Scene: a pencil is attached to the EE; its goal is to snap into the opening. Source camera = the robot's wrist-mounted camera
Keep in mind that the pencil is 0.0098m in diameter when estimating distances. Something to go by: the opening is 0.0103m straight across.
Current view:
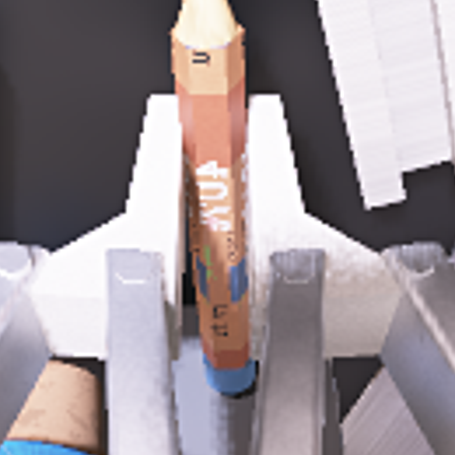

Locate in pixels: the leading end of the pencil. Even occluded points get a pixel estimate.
(230, 376)
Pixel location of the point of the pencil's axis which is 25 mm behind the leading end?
(225, 311)
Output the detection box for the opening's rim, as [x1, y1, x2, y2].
[212, 359, 262, 398]
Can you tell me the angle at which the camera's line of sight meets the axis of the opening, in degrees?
31
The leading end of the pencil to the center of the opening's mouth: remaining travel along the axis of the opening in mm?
3.0 mm
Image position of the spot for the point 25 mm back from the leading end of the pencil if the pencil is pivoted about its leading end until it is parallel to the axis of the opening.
(231, 311)
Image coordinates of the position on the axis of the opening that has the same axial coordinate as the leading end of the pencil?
(237, 371)
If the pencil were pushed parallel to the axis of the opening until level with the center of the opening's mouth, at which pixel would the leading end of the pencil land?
(230, 383)
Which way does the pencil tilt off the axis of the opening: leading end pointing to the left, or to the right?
Right
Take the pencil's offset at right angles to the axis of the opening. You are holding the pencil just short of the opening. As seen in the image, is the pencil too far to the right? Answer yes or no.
No
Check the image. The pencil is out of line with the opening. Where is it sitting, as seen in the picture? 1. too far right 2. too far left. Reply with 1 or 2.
2
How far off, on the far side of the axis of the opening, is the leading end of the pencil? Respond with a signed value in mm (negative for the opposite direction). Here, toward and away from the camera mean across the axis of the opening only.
-1.4
